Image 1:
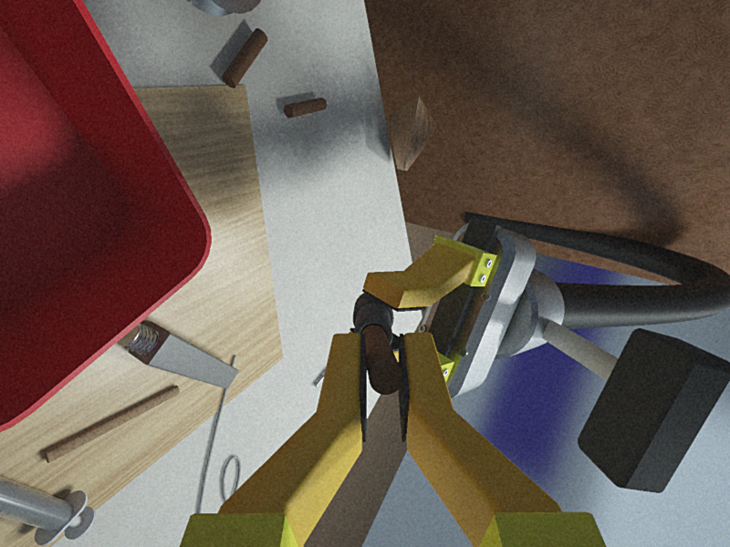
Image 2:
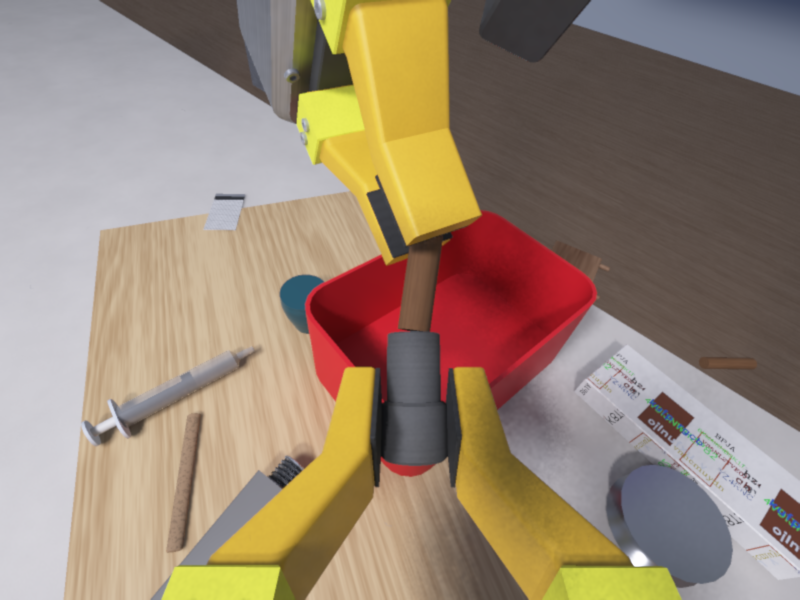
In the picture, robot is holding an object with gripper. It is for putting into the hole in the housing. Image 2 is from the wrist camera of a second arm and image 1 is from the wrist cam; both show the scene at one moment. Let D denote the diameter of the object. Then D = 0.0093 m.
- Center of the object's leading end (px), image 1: (373, 337)
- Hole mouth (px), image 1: (373, 336)
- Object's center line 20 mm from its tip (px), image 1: (378, 354)
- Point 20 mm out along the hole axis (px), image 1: (373, 360)
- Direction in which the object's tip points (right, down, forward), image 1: [-0.07, -0.11, 0.99]
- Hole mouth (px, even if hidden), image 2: (413, 333)
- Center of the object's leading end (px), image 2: (413, 330)
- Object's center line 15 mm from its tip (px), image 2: (421, 279)
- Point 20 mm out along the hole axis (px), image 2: (413, 265)
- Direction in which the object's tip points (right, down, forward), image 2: [-0.14, 0.98, -0.12]
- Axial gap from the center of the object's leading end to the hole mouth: 0.9 mm
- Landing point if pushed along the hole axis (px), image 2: (413, 333)
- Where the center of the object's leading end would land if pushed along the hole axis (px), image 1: (373, 336)
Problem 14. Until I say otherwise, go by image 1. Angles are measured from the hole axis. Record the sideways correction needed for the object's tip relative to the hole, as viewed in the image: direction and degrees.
Right, 5°
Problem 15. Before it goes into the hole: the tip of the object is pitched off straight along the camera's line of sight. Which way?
Away from the lens
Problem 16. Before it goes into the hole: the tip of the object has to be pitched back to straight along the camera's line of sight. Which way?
Toward the lens
